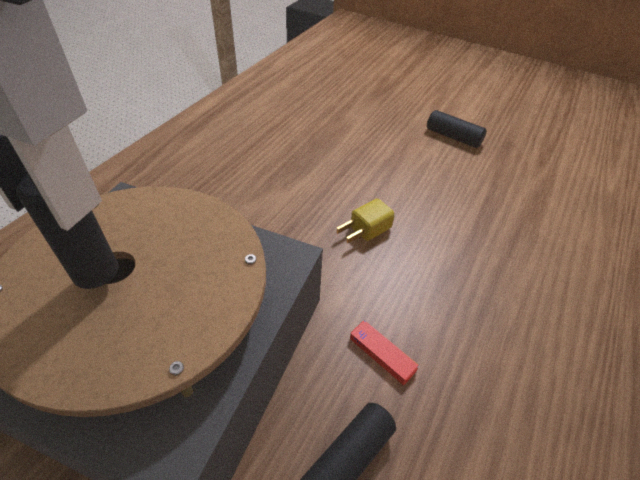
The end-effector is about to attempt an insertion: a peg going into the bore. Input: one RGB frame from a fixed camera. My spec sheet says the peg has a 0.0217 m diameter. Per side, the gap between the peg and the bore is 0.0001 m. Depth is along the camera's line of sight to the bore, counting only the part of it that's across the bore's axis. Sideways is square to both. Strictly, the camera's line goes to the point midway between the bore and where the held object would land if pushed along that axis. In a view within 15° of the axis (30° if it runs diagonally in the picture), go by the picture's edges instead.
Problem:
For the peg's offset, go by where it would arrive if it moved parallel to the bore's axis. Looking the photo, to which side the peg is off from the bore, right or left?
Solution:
Left
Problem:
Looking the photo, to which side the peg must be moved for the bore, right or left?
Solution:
Right
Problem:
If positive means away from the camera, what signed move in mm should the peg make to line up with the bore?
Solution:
+6 mm
